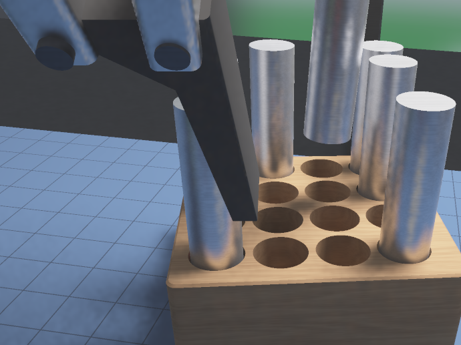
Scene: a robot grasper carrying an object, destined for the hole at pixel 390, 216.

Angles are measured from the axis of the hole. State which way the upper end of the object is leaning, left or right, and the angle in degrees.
Right, 3 degrees

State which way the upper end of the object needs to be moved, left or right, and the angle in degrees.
Left, 3 degrees

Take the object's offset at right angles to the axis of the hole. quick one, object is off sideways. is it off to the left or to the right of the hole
to the left

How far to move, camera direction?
12.8 mm toward the camera.
